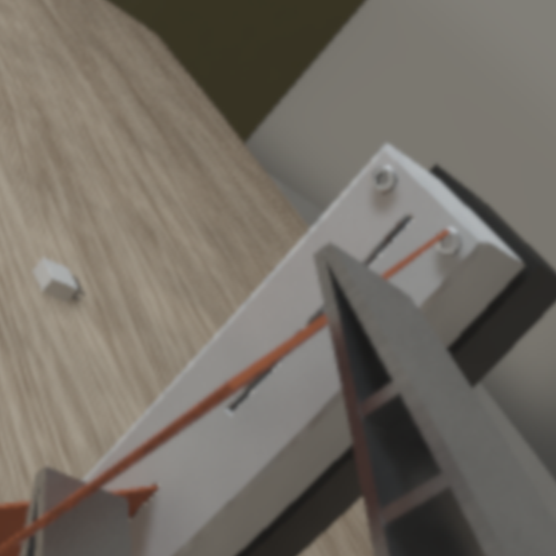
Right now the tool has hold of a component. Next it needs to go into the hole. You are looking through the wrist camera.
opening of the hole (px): (317, 317)
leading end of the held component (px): (332, 318)
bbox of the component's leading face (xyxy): [233, 232, 443, 393]
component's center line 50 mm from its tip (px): (207, 407)
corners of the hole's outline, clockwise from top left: (404, 217), (408, 222), (234, 409), (230, 405)
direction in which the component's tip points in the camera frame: [0.50, -0.21, 0.84]
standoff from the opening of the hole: 15 mm
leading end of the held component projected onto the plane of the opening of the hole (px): (362, 324)
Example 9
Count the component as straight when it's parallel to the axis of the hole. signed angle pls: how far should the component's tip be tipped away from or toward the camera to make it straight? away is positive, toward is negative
-5°
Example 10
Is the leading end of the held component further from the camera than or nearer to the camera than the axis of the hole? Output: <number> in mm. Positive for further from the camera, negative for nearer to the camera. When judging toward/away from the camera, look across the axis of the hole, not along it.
-10
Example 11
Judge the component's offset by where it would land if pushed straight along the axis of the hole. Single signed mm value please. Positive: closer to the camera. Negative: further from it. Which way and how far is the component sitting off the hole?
10
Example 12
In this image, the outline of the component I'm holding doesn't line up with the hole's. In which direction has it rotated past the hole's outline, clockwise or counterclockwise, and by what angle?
Clockwise, 12°.
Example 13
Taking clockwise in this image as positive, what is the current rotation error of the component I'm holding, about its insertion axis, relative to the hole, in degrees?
+12°
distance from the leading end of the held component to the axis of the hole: 10 mm
